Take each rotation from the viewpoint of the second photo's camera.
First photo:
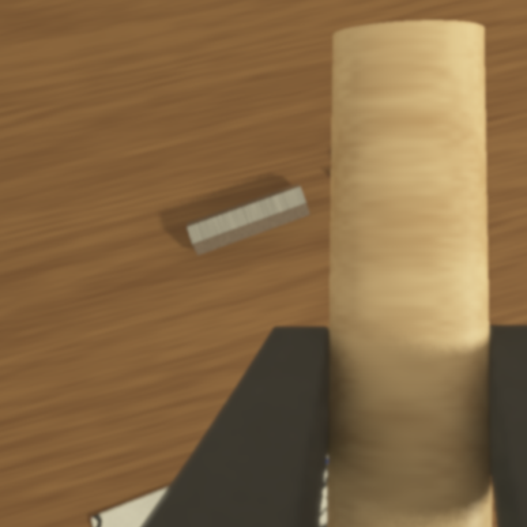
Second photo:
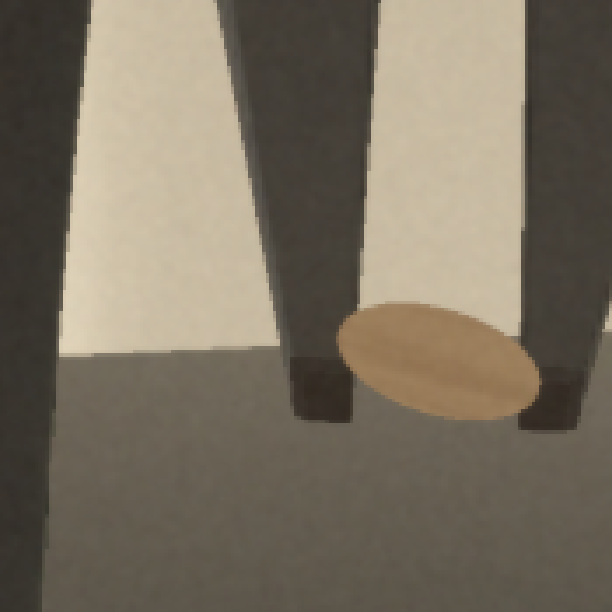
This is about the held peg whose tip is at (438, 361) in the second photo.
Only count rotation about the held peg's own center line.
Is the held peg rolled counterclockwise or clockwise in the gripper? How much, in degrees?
Clockwise, 14°
